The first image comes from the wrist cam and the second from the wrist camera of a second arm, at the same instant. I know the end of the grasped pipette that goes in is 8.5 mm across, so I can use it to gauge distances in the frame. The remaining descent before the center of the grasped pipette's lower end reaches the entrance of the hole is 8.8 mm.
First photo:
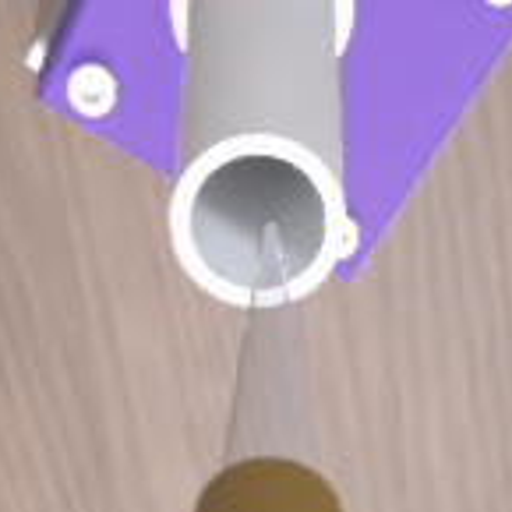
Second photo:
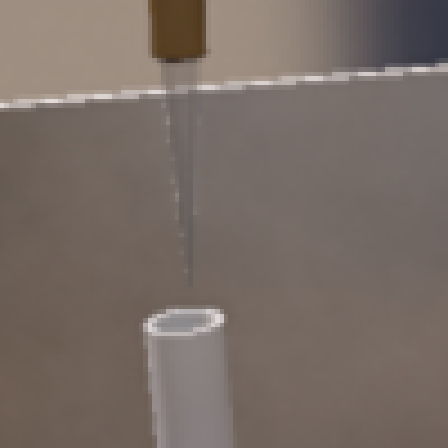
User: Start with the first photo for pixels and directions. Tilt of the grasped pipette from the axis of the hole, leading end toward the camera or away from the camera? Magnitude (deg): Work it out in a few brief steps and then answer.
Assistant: If it were straight, the grasped pipette would be seen about 27° from end-on
It's seen about 24° from end-on
Its back end leans 27 - 24 = 3° toward the camera, so its leading end points away from the camera
Answer: 3° away
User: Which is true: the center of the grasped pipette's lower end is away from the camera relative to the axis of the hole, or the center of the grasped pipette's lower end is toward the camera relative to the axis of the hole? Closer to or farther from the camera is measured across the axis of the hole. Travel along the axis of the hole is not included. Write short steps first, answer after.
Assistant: The first photo: leading end at (270, 231), hole at (258, 223)
The second photo: leading end at (190, 286), hole at (184, 321)
Let g be the gap along the axis, d the offset away from the first photo's camera, and s the offset to the right in the first photo
s ≈ 1.2 mm
In the first photo it looks 0.6 mm out along the axis: 0.46 g + 0.89 d - 0.01 s = 0.6
In the second photo it looks 7.3 mm out along the axis: 0.95 g + 0.21 d - 0.23 s = 7.3
Solving: g = 8.8 mm, d = -3.9 mm
Answer: Toward
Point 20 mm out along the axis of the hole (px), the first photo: (256, 332)
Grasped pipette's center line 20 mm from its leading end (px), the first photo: (269, 333)
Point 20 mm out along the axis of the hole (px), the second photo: (175, 232)
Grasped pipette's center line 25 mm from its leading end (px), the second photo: (184, 173)
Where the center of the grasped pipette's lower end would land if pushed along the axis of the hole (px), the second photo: (193, 325)
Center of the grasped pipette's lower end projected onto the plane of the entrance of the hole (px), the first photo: (270, 186)
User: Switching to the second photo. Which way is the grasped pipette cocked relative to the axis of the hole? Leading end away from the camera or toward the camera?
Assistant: Away
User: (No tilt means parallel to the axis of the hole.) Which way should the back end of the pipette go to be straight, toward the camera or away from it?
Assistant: Away from the camera, by 2°.
